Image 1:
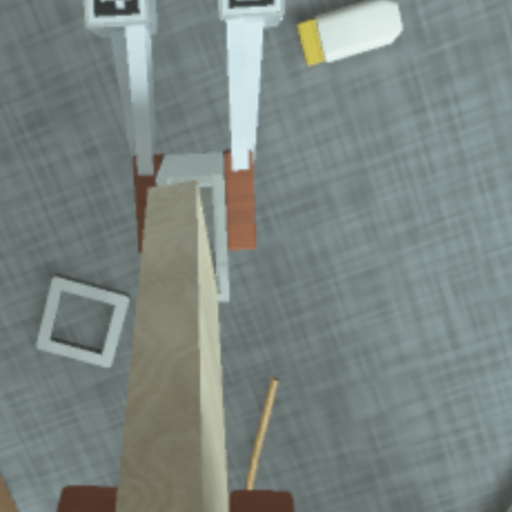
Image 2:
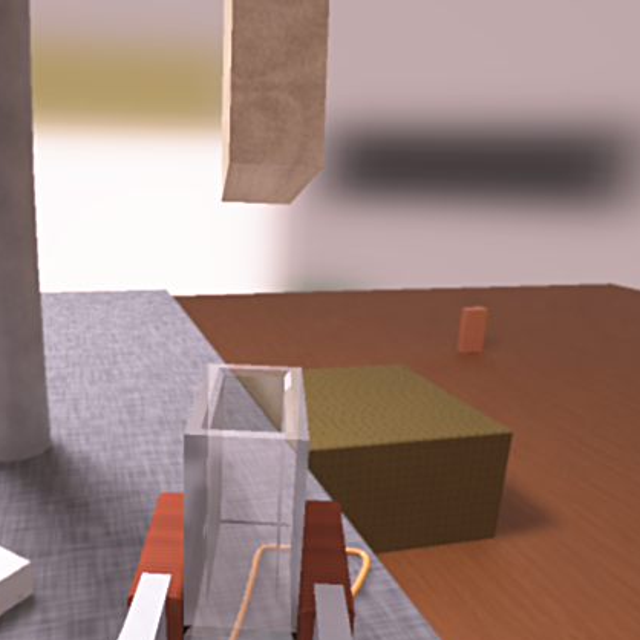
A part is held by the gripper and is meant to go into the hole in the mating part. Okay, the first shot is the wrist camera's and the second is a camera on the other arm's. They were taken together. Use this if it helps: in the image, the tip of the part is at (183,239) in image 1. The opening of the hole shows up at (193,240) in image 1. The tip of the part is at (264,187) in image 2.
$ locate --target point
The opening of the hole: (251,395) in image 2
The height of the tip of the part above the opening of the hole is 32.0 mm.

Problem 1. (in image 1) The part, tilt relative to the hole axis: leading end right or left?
Left
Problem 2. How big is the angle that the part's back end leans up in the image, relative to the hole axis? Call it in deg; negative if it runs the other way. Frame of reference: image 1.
-12
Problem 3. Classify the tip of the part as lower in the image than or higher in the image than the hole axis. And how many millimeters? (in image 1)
Higher, 7.6 mm
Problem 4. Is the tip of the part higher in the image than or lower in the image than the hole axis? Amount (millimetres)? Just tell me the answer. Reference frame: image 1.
Higher, 7.6 mm
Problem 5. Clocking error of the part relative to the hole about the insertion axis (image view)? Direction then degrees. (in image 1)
CCW 7 deg
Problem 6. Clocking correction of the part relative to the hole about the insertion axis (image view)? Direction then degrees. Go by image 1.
CW 7 deg
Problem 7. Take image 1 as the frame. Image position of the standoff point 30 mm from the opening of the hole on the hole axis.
(190,271)
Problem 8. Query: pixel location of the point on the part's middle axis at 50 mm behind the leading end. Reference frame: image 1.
(181,361)
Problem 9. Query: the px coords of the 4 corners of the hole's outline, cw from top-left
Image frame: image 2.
(224,369), (284,372), (286,430), (208,426)
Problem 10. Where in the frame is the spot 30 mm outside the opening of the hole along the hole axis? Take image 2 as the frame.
(258,199)
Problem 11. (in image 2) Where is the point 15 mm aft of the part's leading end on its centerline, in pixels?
(267,67)
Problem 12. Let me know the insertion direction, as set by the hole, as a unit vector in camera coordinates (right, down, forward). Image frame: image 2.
[-0.03, 0.95, 0.32]
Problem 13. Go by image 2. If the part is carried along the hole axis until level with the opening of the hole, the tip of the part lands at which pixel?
(255,413)
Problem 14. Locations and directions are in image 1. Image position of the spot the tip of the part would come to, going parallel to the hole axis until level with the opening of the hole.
(188,211)
